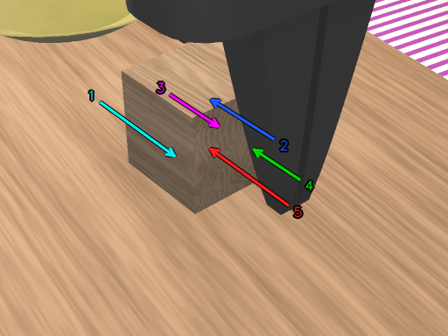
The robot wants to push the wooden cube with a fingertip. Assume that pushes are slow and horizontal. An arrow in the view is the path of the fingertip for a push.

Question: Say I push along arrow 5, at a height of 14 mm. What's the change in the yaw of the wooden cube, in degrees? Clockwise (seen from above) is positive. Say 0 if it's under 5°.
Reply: 0
